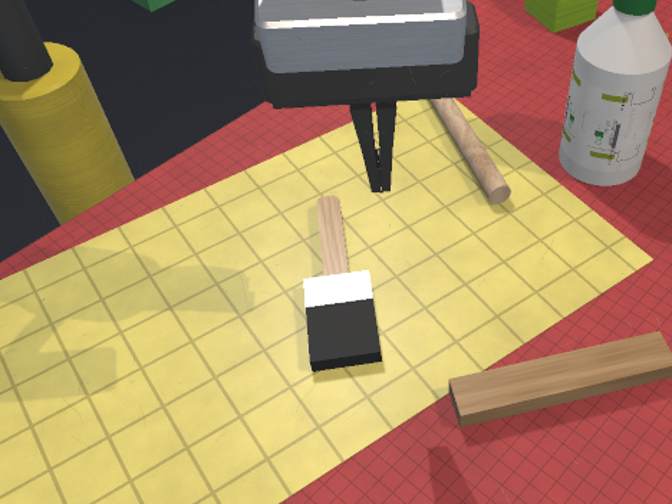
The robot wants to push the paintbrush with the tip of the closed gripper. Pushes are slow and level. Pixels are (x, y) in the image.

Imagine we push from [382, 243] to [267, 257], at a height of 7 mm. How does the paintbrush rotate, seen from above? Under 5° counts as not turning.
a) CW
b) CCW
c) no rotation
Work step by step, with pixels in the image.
In the image, it goes mostly left.
The center of mass is at [338, 288].
The push's line passes above the center of mass.
Pushing left, above the center of mass, turns it counterclockwise.
Answer: b
